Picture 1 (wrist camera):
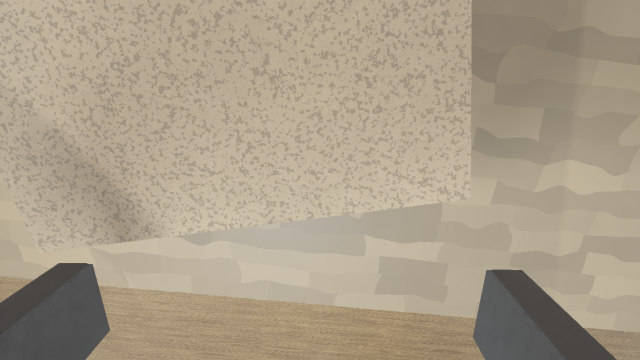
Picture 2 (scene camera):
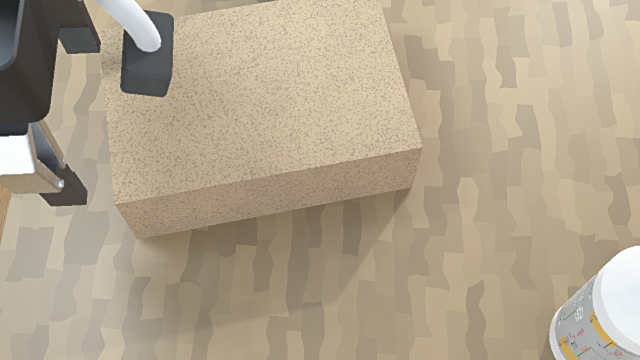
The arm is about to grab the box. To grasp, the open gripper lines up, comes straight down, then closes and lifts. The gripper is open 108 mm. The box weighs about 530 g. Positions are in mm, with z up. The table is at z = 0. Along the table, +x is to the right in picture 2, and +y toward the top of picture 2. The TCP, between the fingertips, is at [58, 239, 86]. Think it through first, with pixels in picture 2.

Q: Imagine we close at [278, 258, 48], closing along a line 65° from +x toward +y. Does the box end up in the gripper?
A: Open fingertips: [364, 182] and [422, 66]
Their height above the table: 48 mm
Way in: clear.
The fingers overlap it by 19 mm from their tips.
They meet a corner or a slope.
That's too steep for friction to hold.
Answer: No.
